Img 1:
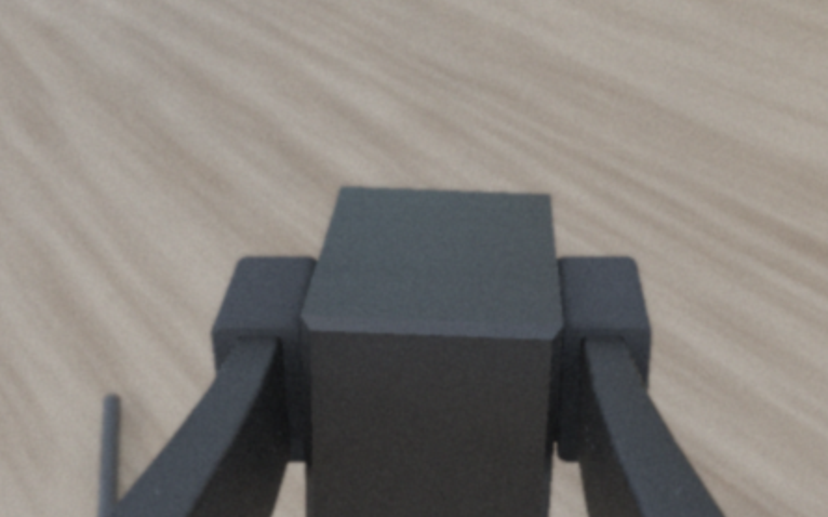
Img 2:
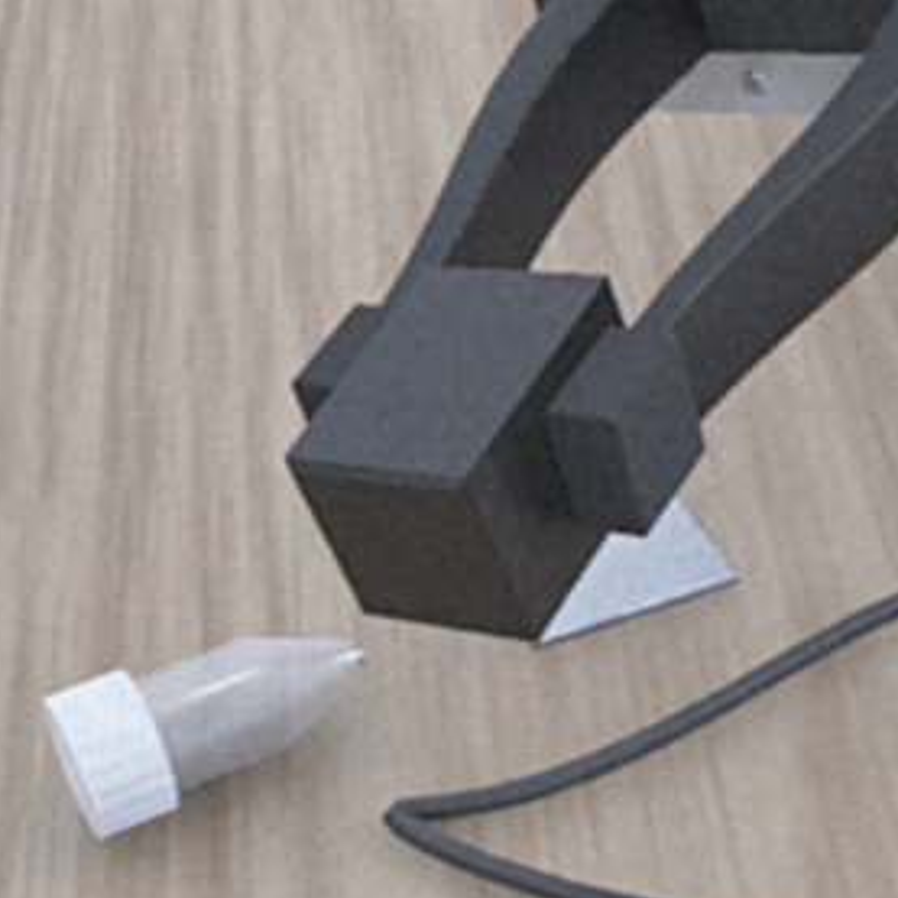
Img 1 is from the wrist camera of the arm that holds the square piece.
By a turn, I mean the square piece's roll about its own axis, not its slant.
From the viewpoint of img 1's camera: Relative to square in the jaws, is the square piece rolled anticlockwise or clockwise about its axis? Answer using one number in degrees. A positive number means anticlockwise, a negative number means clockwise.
-2.3
